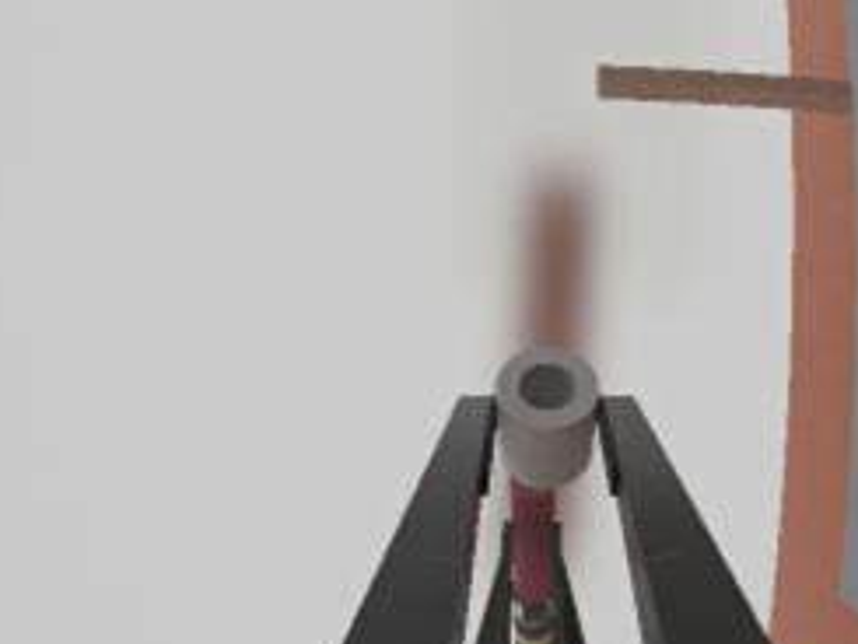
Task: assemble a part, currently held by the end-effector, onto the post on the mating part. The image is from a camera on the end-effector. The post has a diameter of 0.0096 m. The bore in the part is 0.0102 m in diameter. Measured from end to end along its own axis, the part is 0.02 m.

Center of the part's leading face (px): (546, 449)
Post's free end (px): (532, 477)
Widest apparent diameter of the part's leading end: 93 px
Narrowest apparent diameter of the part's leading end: 77 px
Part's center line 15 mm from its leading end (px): (547, 404)
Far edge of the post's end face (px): (532, 457)
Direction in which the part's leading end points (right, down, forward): [0.00, 0.74, 0.68]
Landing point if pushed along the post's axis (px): (545, 480)
